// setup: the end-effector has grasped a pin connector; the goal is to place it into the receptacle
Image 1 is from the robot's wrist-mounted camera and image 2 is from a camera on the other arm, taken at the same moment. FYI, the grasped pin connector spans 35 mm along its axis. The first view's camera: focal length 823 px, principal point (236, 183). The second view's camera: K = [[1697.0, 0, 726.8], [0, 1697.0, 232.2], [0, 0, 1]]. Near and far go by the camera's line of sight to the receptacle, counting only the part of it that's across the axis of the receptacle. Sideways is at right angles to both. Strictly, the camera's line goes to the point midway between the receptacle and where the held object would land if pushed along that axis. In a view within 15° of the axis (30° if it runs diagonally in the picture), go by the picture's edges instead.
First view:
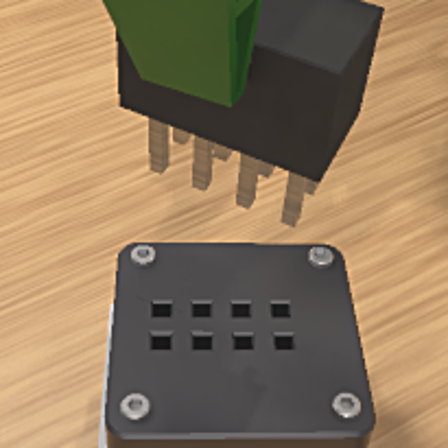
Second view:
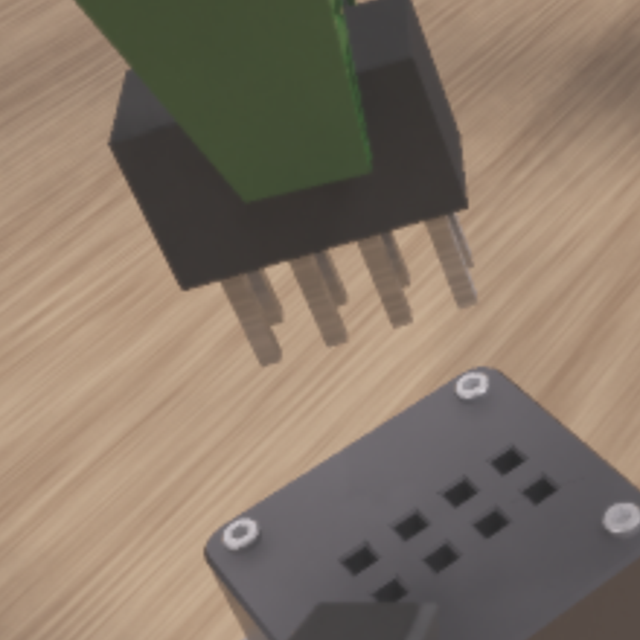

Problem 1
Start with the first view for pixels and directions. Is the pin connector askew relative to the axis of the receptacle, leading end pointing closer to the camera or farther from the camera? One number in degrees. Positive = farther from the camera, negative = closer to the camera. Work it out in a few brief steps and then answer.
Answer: If it were straight, the pin connector would be seen about 49° from end-on
It's seen about 44° from end-on
Its rear end leans 49 - 44 = 5° closer to the camera, so its leading end points farther from the camera
Answer: 5
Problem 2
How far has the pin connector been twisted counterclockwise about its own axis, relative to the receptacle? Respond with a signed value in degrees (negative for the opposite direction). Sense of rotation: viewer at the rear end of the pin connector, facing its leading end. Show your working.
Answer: Across its leading end, its midline runs from (164, 150) to (306, 206)
Matched to the receptacle, that would run from (154, 176) to (311, 179)
So it's rolled about 28° clockwise
Answer: -28
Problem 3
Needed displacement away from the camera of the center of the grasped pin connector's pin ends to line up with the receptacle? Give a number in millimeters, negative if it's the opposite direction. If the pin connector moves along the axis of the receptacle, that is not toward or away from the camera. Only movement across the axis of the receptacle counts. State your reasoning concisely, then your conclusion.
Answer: The first view: leading end at (233, 178), receptacle at (222, 324)
The second view: leading end at (369, 310), receptacle at (450, 523)
Let g be the gap along the axis, d the offset away from the first view's camera, and s the offset to the right in the first view
s ≈ -0.1 mm
In the first view it looks 24.2 mm out along the axis: 0.63 g + 0.78 d = 24.2
In the second view it looks 27.2 mm out along the axis: 0.71 g - 0.69 d - 0.14 s = 27.2
Solving: g = 38.3 mm, d = 0.1 mm
Answer: -0.1
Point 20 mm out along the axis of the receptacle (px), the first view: (228, 254)
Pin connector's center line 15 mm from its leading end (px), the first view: (240, 110)
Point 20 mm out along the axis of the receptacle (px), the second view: (409, 418)
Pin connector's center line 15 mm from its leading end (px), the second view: (326, 209)
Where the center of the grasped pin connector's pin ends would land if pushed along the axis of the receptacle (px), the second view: (450, 523)
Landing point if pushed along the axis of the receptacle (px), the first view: (222, 324)
